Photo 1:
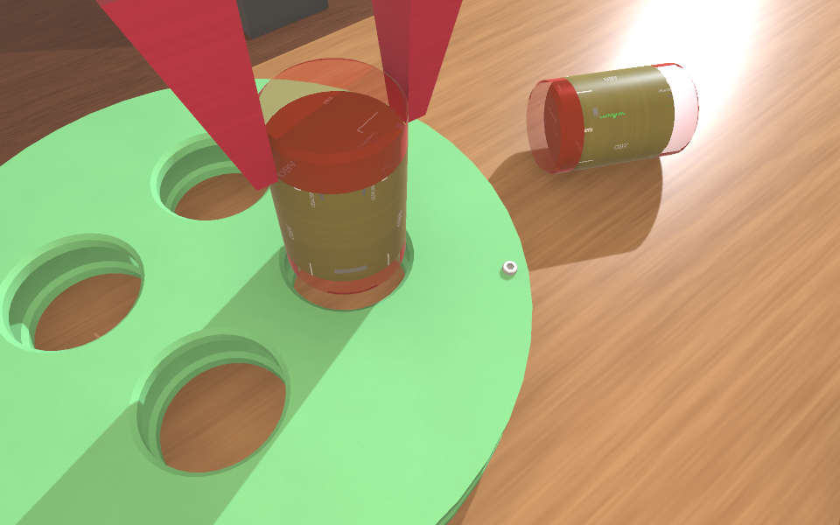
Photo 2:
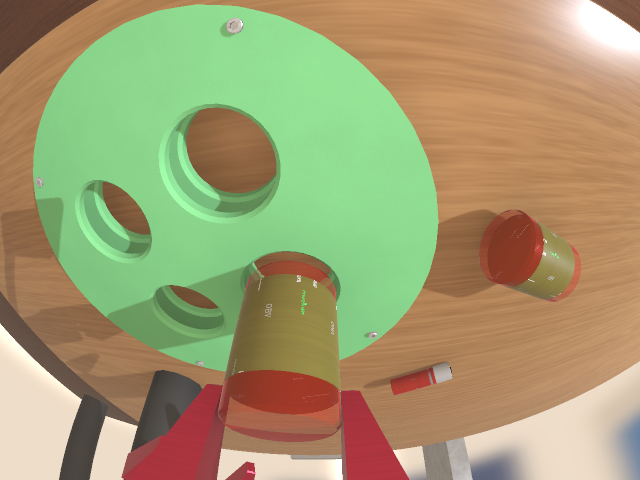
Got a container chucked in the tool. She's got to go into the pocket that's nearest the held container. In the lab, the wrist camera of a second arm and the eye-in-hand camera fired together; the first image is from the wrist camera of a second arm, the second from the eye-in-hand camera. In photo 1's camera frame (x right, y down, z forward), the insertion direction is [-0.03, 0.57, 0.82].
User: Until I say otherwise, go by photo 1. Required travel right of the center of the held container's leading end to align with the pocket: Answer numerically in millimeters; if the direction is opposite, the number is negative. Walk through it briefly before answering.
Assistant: Leading end at (346, 247), pocket at (346, 253)
Gap along the axis ≈ 2.5 mm
Pushed straight in, it lands at (347, 250)
Its miss has a component of 0.7 px right
Scale that way ≈ 2.4 px/mm
Offset = 0.7 / 2.4 = 0.3 mm
Answer: -0.3

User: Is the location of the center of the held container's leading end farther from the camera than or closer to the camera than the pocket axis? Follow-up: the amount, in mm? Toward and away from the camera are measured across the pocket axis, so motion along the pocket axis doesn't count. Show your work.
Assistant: Photo 1: leading end at (346, 247), pocket at (346, 253)
Photo 2: leading end at (290, 292), pocket at (289, 290)
Let g be the gap along the axis, d the offset away from photo 1's camera, and s the offset to the right in photo 1
s ≈ 0.3 mm
In photo 1 it looks 2.6 mm out along the axis: 0.59 g + 0.81 d = 2.6
In photo 2 it looks 0.9 mm out along the axis: 0.73 g - 0.65 d + 0.2 s = 0.9
Solving: g = 2.4 mm, d = 1.4 mm
Answer: farther, 1.4 mm

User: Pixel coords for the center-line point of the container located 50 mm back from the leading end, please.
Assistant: (337, 161)

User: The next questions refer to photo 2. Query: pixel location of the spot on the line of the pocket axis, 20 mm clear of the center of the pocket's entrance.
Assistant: (286, 318)

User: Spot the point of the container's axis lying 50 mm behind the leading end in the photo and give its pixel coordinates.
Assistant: (283, 374)

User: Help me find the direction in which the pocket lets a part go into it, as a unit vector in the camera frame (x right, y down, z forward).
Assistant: [0.00, -0.60, 0.80]

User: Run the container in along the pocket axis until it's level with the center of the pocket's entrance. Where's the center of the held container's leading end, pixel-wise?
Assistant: (291, 288)

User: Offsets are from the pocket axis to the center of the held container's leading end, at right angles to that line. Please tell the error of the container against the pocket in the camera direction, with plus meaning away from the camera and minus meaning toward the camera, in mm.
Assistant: -1.3 mm
